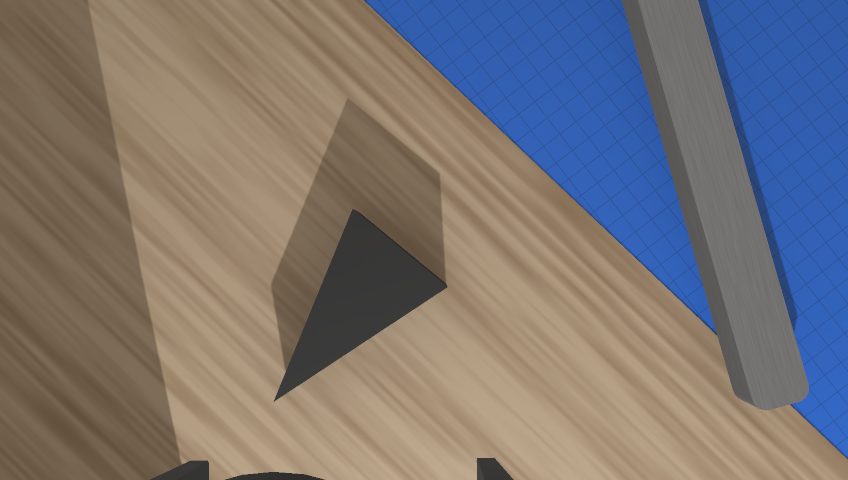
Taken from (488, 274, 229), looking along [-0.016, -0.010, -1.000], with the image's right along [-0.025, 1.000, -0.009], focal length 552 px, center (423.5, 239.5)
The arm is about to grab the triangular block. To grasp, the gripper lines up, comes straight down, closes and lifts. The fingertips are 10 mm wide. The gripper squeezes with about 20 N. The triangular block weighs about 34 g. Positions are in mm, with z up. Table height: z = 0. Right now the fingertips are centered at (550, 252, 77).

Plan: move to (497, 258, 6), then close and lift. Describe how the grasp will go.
It's held firmly, and lifts cleanly.
